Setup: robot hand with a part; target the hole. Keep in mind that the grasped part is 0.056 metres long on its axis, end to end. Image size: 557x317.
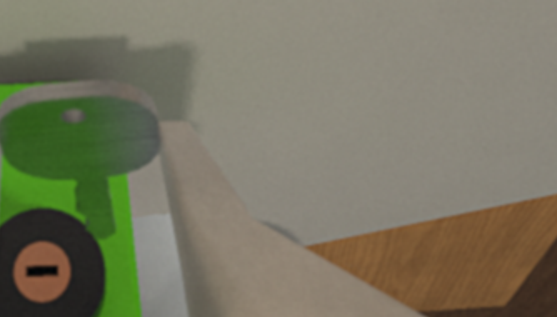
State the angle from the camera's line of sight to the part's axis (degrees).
22
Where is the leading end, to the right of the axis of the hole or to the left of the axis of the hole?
right
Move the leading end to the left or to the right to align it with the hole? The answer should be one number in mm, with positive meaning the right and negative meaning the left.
-13.8
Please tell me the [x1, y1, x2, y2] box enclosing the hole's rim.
[25, 265, 58, 277]
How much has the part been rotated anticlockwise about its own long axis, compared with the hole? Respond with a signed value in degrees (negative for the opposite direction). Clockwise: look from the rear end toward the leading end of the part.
0
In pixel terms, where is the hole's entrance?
[42, 271]
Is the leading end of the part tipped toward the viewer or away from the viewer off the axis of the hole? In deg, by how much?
1 degree toward
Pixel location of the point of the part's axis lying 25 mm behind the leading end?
[88, 180]
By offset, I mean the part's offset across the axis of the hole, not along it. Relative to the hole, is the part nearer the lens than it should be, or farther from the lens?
Nearer
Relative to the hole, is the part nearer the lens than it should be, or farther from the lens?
Nearer
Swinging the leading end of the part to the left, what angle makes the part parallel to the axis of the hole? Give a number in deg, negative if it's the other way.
4
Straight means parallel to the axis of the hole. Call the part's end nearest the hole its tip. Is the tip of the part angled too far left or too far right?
Too far right
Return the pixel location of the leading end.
[99, 235]
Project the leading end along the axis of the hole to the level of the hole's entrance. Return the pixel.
[101, 272]
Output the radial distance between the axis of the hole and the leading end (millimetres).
13.9
